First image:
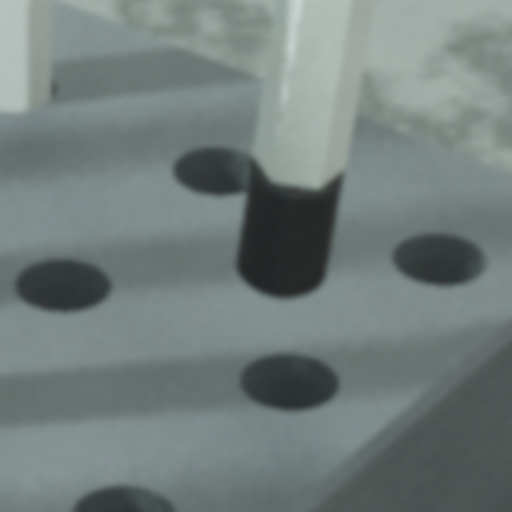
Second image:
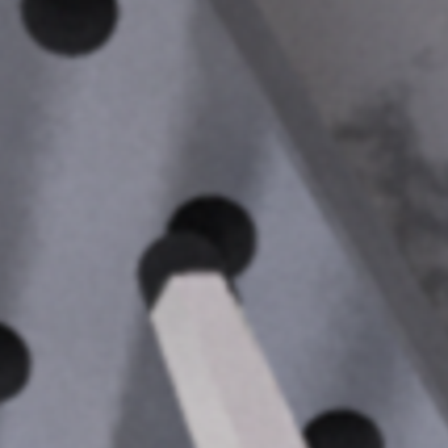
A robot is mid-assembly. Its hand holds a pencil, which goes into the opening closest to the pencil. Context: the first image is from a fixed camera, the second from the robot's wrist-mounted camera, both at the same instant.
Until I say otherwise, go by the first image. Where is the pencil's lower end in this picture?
(279, 276)
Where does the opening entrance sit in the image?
(289, 382)
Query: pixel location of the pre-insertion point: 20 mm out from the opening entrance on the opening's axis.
(301, 198)
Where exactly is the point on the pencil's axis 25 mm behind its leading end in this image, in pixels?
(316, 56)
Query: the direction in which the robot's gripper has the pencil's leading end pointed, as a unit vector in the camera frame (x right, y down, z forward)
[-0.08, 0.69, 0.72]
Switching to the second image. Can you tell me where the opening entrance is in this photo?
(211, 239)
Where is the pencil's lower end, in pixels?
(179, 271)
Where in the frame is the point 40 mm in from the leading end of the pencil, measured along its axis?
(236, 410)
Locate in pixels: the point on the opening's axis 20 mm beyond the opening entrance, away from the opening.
(208, 301)
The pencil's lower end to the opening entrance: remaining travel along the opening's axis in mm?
10 mm
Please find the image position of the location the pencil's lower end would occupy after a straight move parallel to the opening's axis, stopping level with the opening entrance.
(182, 241)
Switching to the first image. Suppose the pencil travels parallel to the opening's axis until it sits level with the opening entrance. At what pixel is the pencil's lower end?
(274, 366)
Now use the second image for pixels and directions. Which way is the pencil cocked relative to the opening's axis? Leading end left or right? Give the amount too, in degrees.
left, 8 degrees
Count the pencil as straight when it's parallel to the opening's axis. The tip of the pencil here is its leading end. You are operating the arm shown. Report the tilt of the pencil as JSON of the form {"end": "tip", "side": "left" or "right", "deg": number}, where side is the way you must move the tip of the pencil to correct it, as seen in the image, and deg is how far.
{"end": "tip", "side": "right", "deg": 8}
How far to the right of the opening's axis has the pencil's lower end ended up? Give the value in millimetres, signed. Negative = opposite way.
-3
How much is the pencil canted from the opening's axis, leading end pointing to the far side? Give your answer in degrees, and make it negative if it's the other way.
+2
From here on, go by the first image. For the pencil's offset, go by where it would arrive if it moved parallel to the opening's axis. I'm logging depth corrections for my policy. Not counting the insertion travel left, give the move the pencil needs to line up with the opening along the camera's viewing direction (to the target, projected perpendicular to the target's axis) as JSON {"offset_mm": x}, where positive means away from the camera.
{"offset_mm": -2}
